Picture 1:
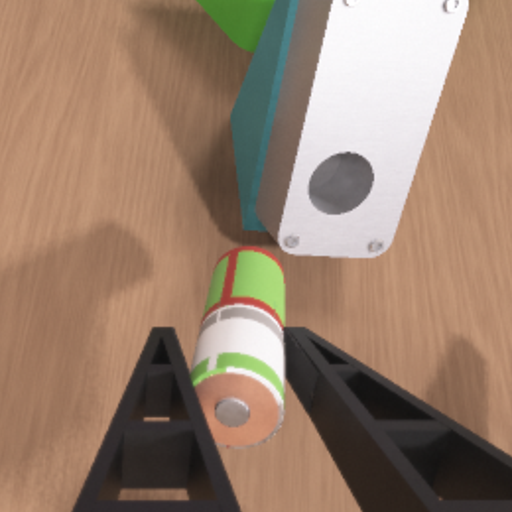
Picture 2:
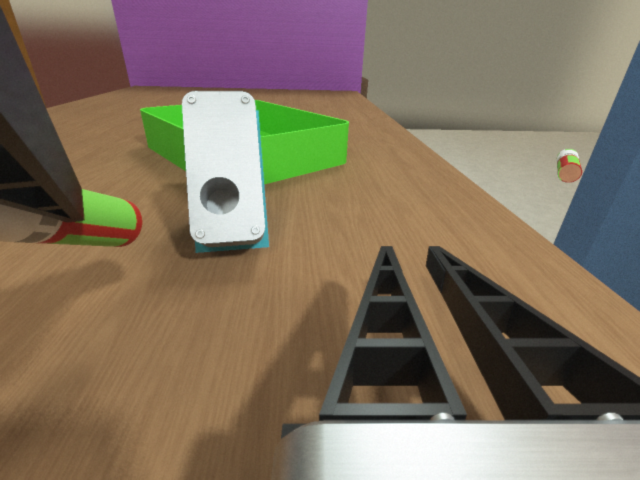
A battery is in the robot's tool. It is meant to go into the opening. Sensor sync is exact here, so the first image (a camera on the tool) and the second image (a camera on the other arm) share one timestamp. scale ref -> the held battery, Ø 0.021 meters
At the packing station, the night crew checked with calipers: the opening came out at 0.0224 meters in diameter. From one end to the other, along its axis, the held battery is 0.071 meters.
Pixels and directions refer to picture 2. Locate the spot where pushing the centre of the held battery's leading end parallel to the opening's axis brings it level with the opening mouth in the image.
(148, 233)

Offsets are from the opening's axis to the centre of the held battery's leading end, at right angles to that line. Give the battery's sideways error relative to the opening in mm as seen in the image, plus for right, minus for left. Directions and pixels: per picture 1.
-40.4 mm

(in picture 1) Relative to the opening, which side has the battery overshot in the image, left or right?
Left

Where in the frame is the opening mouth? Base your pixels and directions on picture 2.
(219, 195)

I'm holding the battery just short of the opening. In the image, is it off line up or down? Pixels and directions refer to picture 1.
down

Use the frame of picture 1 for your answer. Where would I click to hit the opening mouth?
(340, 184)

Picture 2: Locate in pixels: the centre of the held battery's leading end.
(120, 223)

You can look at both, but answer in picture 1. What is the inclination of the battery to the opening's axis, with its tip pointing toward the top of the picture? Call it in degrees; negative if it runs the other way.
0

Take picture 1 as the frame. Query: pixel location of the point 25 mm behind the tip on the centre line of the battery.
(243, 314)

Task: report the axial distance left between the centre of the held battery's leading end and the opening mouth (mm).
40.2

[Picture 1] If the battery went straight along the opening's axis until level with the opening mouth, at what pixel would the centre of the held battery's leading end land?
(218, 230)

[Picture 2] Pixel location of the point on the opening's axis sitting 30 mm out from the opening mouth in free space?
(213, 182)

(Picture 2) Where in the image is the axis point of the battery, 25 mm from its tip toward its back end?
(73, 216)

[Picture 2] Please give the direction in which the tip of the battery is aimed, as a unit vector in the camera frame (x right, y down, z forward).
[0.11, 0.05, 0.99]

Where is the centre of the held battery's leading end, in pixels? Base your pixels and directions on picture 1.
(247, 277)

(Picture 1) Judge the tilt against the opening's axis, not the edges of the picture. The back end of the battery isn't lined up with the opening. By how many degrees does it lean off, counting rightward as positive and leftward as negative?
-17°

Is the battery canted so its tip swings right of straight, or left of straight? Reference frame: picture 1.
Right

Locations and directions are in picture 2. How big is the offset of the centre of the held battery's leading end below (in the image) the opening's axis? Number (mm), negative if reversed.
+22.9

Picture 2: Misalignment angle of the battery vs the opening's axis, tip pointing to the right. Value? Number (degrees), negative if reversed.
+17

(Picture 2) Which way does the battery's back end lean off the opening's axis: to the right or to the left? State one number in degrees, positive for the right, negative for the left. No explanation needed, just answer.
-17
